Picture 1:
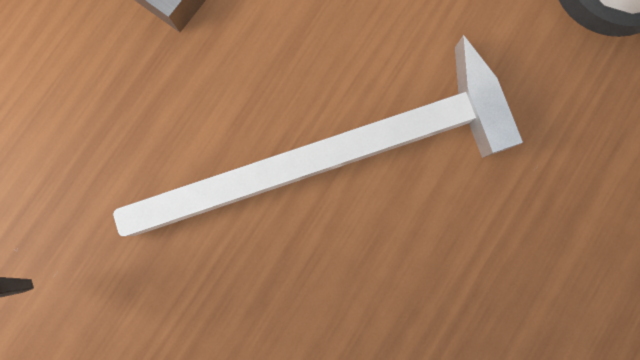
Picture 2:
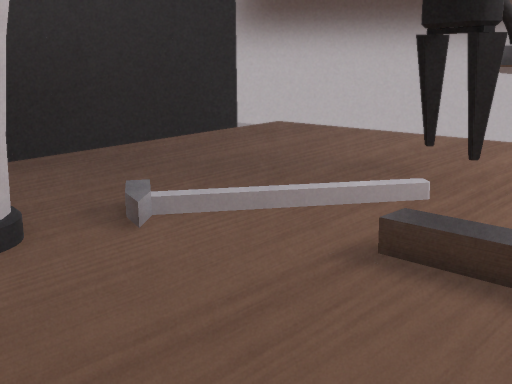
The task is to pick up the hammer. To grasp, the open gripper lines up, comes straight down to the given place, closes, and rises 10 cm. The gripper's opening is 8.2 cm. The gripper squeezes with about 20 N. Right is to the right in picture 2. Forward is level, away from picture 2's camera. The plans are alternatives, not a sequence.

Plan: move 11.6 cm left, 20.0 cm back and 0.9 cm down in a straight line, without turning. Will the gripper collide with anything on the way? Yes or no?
Yes

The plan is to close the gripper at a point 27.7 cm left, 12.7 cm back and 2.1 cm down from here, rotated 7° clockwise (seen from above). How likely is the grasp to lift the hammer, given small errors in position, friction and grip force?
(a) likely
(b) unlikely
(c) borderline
a
